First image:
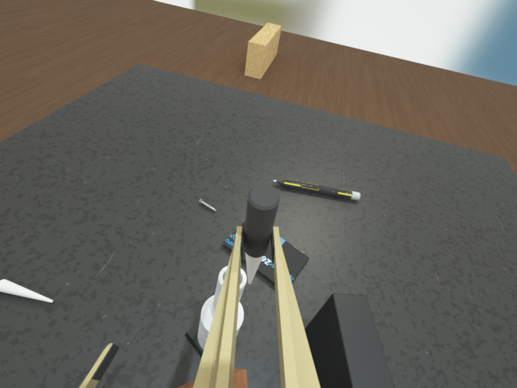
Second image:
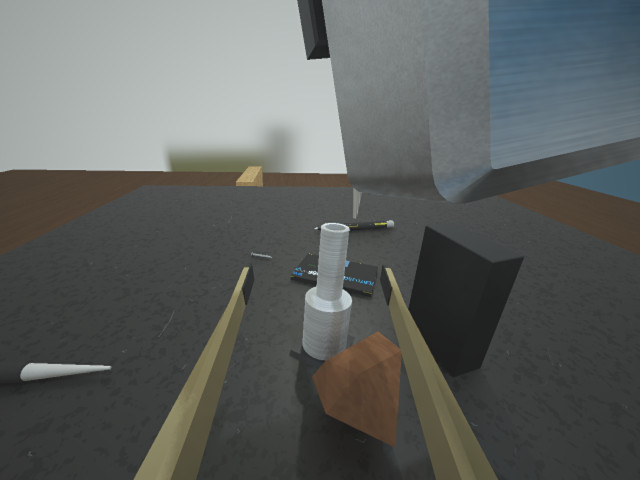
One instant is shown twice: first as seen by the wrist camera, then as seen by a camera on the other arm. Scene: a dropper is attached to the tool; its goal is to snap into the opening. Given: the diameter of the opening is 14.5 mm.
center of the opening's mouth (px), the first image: [232, 277]
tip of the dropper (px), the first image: [249, 282]
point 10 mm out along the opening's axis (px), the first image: [235, 269]
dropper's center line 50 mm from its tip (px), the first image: [255, 249]
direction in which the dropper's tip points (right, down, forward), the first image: [-0.08, 0.61, 0.79]
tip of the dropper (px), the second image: [355, 217]
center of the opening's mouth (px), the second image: [335, 227]
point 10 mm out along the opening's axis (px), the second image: [336, 213]
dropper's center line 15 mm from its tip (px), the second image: [357, 197]
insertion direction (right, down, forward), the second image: [-0.07, 0.94, 0.33]
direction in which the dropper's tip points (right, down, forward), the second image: [-0.01, 0.84, 0.54]
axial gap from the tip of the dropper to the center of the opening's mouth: 8.8 mm
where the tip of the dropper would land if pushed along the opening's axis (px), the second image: [353, 230]
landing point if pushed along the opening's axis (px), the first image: [247, 288]
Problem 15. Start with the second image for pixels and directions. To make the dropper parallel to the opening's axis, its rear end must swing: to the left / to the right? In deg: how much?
right, 2°
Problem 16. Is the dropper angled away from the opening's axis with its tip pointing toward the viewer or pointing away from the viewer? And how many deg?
away, 13°
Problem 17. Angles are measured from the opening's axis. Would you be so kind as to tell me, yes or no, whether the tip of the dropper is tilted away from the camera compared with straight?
Yes
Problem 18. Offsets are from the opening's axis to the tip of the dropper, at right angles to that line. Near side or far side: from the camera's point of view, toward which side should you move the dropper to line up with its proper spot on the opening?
Far side
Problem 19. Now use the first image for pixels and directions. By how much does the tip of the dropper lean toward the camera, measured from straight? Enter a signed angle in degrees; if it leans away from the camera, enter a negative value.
-13°
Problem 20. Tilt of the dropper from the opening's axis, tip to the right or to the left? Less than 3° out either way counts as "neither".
right
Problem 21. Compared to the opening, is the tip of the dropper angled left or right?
Right.
